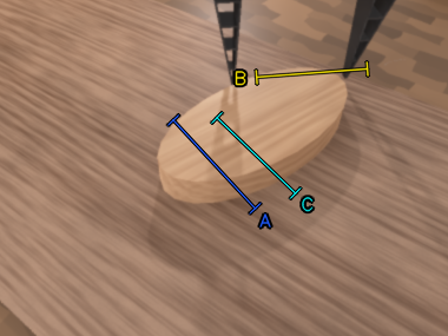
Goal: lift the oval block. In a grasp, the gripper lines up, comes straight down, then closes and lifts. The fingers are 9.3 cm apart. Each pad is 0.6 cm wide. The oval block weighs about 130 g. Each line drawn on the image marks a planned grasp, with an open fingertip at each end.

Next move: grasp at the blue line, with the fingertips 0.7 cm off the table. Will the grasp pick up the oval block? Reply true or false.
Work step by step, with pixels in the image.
Open fingertips: (173, 120) and (255, 208)
Way in: clear.
The fingers overlap it by 1.6 cm from their tips.
Width at the pads: 6.5 cm
Once gripped, the pads press on it about 15° from head-on.
Weight: about 130 g
Center of mass: (259, 127), 4.4 cm horizontally from the middle of where it's gripped
The pads can hold that.
Answer: true
